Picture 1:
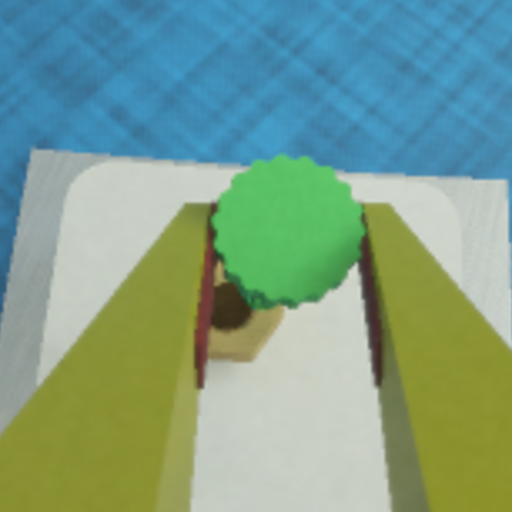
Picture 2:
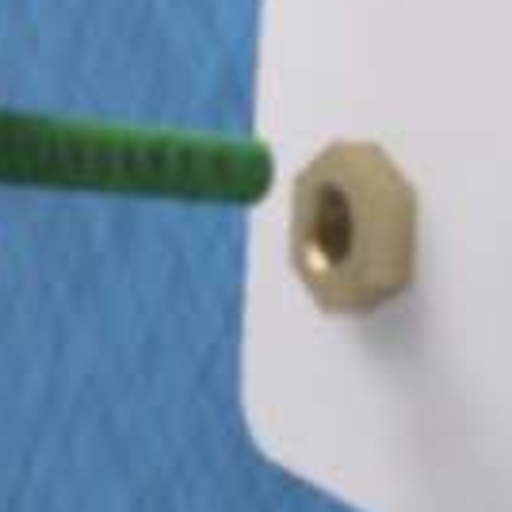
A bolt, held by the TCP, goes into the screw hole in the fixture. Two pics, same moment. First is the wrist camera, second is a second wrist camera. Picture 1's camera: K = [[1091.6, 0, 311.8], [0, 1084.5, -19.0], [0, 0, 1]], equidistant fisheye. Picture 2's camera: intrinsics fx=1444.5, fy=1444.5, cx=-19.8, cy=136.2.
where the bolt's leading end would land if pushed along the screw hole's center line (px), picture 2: (330, 174)
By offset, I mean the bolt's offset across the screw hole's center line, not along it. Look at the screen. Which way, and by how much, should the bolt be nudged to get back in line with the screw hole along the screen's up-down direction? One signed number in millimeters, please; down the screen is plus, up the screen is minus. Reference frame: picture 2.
+6 mm
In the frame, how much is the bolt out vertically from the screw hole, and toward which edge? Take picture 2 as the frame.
6 mm, toward the top edge
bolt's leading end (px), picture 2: (254, 172)
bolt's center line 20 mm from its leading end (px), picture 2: (100, 156)
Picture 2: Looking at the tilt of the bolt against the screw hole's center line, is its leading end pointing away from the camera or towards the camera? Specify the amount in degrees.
9.8° away
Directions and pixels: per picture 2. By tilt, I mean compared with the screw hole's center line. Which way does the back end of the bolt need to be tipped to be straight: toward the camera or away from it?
The back end needs to be tipped away from the camera.
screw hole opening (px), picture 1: (226, 304)
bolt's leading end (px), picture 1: (262, 288)
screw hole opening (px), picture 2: (327, 228)
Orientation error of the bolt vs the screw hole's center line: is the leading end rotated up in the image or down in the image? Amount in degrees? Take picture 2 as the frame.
3.5° down
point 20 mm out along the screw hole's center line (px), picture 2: (164, 226)
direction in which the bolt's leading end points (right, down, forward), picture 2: [0.89, 0.10, 0.45]
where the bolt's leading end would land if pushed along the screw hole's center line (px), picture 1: (261, 306)
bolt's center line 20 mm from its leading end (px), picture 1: (272, 265)
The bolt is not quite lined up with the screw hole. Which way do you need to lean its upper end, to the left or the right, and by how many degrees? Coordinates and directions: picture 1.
To the left, 3.6°
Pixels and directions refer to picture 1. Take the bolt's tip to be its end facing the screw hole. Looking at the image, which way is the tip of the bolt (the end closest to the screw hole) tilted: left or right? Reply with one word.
left
